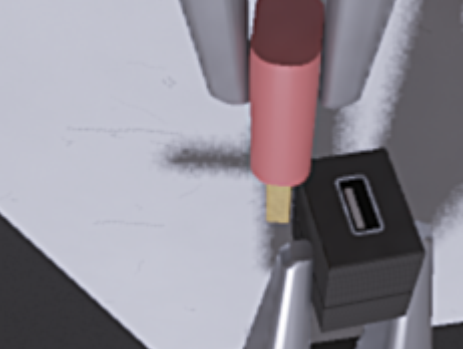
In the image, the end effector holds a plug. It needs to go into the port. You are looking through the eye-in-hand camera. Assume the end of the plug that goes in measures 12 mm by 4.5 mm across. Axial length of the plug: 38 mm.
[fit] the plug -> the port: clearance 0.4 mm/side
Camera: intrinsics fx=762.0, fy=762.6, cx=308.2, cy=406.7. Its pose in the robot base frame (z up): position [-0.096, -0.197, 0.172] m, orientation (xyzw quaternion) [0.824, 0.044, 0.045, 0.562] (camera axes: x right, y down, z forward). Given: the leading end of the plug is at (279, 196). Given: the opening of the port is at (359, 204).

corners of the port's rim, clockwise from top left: (337, 181), (363, 176), (381, 228), (355, 233)
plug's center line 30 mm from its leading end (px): (285, 68)
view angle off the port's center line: 40 degrees
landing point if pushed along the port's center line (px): (279, 205)
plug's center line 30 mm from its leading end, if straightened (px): (283, 63)
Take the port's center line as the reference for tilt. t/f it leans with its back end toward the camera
true
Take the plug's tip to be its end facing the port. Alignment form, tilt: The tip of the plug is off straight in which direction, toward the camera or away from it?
The tip is off straight by 2° away from the camera.
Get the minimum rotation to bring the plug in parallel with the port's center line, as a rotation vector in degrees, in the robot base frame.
[-2, 0, 1]
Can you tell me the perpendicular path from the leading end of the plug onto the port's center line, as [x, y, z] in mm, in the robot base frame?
[15.2, 1.0, -0.5]
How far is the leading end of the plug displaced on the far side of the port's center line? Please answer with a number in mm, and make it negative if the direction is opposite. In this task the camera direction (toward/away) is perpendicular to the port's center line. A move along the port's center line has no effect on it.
-2.2
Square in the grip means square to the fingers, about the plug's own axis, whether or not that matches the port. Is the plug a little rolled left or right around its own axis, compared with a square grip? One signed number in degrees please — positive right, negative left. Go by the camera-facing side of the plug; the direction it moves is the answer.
-3
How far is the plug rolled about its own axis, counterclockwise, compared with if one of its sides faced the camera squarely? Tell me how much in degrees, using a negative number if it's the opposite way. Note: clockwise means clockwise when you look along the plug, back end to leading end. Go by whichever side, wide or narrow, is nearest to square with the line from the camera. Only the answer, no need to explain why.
-2
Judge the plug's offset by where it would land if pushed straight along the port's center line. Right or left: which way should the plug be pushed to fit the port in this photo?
It should be pushed to the right.
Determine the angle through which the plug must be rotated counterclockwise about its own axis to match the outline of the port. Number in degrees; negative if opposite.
+18
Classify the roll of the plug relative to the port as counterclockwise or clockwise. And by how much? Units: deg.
clockwise, 18 degrees
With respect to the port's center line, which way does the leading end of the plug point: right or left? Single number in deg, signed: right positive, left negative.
-1
